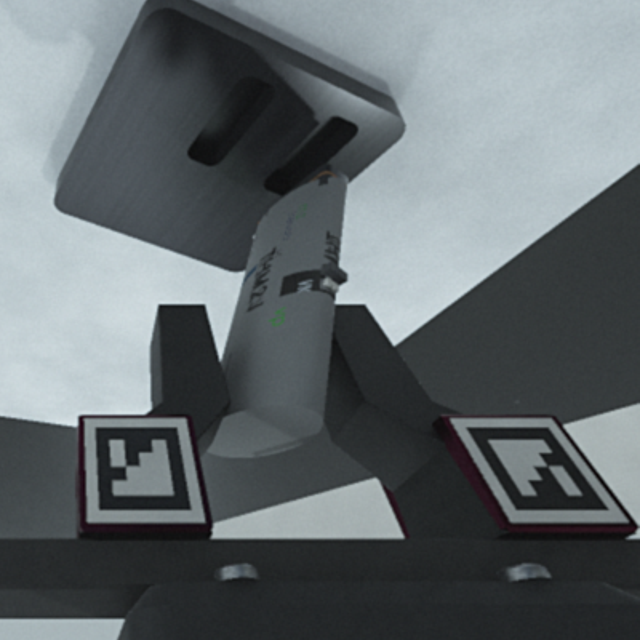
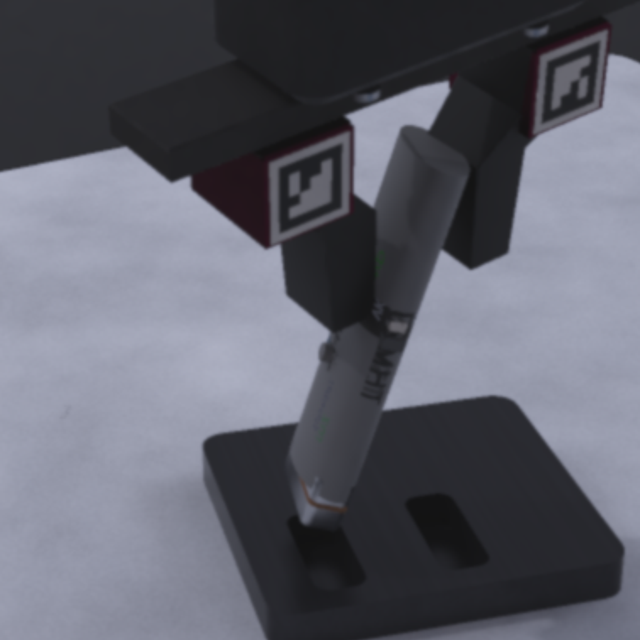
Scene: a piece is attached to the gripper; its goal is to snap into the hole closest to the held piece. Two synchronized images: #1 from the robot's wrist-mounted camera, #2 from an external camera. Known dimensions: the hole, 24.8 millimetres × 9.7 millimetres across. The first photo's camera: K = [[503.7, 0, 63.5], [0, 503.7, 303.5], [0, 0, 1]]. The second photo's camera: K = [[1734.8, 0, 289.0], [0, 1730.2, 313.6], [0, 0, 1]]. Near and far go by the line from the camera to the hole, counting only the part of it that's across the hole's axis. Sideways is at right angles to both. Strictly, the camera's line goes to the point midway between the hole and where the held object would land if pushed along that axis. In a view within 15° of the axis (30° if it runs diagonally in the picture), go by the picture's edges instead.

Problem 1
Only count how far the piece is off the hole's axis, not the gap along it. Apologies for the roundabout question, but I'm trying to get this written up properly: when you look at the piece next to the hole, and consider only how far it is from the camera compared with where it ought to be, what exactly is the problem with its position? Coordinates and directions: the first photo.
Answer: It's too far from the camera
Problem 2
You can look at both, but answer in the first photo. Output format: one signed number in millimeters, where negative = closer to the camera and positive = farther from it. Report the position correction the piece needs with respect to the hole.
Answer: -4.5
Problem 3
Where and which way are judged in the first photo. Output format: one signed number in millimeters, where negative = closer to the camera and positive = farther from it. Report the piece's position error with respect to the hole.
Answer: 4.5
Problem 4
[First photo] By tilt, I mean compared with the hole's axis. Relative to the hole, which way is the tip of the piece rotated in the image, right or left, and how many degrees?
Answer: Right, 12 degrees
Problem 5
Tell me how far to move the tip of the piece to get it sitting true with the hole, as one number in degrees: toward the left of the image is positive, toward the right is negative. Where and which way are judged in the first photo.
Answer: 12°
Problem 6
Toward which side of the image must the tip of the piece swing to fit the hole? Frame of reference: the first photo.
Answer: Left
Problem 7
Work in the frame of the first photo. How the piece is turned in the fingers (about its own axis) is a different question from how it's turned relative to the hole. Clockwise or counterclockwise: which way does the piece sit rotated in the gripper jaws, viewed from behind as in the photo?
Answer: Clockwise
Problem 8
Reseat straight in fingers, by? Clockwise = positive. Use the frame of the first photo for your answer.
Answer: -28°
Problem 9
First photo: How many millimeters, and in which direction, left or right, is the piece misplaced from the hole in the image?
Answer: 3.4 mm, left
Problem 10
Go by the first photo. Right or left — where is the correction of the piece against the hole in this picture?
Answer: Right
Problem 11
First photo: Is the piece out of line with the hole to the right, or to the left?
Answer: left
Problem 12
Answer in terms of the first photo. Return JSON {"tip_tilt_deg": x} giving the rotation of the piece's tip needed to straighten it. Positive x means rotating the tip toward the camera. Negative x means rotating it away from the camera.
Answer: {"tip_tilt_deg": 14}
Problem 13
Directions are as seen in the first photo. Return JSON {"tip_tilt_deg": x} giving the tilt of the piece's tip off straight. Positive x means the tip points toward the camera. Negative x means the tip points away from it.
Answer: {"tip_tilt_deg": -14}
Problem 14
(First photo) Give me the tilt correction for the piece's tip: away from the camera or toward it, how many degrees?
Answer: Toward the camera, 14°
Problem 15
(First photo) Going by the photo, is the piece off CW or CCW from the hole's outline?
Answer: It's off 6° CW.
